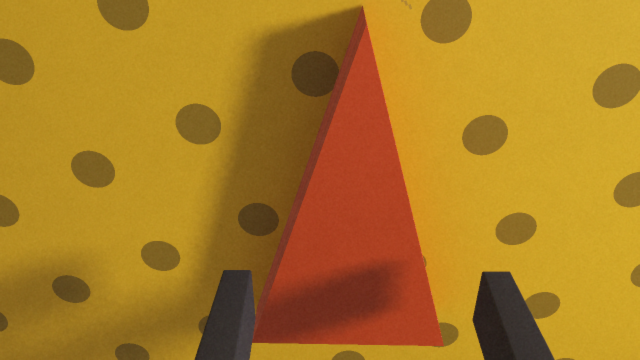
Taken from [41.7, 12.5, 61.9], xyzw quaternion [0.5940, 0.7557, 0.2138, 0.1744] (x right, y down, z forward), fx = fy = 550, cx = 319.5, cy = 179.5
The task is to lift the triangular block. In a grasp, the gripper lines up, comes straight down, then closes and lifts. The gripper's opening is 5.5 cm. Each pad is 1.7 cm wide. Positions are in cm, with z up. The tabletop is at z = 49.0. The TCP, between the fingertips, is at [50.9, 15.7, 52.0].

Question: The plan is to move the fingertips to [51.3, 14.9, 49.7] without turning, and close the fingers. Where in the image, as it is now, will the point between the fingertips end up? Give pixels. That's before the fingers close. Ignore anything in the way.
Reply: [327, 247]

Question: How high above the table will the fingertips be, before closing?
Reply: 0.7 cm

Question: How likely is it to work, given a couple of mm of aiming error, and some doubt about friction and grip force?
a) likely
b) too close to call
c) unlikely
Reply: b

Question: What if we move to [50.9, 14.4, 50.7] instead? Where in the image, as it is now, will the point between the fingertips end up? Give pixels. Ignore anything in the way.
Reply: [312, 253]

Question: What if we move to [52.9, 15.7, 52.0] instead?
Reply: [343, 352]
